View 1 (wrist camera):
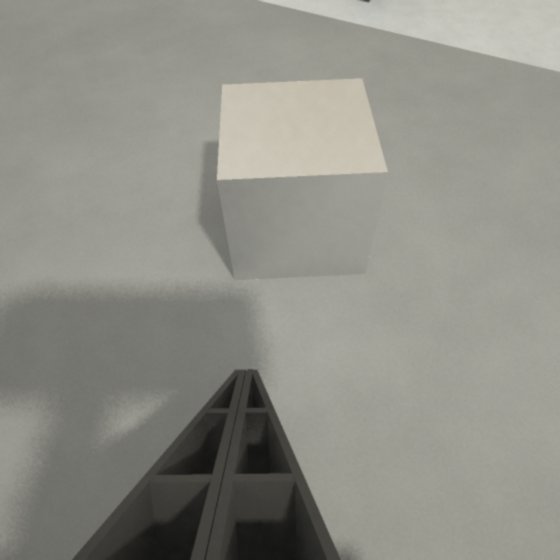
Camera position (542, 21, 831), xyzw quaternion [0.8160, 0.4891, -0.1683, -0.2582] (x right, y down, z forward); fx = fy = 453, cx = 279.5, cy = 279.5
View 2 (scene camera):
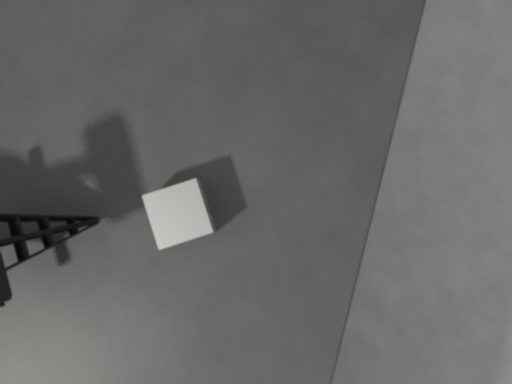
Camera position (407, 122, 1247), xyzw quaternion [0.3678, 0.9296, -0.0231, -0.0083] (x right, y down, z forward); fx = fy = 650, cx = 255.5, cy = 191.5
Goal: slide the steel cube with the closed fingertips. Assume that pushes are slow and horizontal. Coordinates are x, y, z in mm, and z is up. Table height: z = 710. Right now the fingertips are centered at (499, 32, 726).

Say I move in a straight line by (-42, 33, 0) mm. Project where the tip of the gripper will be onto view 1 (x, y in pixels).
(284, 230)

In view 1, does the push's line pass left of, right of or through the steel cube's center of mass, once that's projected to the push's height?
Through it

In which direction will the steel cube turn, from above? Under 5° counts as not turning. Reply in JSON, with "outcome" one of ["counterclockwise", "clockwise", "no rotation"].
{"outcome": "no rotation"}

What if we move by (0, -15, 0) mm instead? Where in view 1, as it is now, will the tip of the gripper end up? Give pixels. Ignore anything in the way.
(187, 421)
